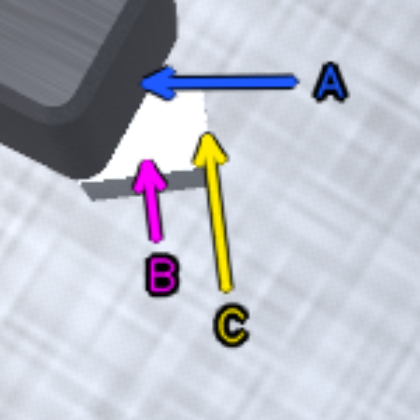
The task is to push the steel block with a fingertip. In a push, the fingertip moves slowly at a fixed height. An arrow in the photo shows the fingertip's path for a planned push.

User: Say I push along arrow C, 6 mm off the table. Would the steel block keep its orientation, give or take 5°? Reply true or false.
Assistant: false
